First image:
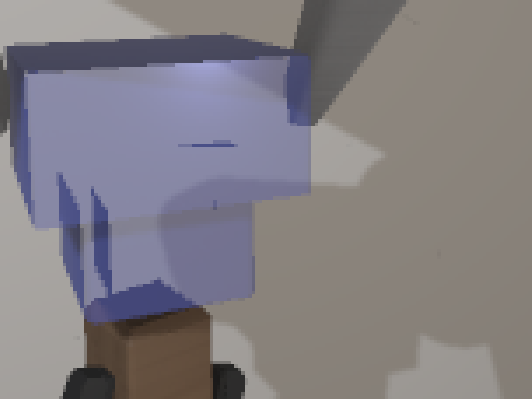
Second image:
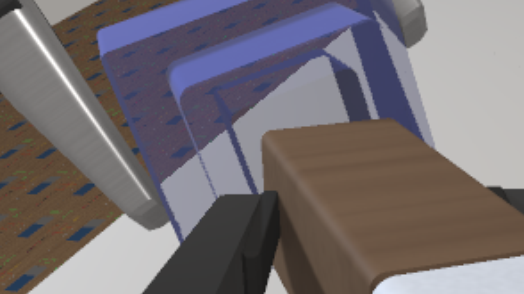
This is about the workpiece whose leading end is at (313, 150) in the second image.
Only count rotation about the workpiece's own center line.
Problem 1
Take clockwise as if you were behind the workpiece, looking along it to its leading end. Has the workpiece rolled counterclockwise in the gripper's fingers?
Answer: Yes
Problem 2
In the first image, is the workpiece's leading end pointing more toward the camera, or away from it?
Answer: Away
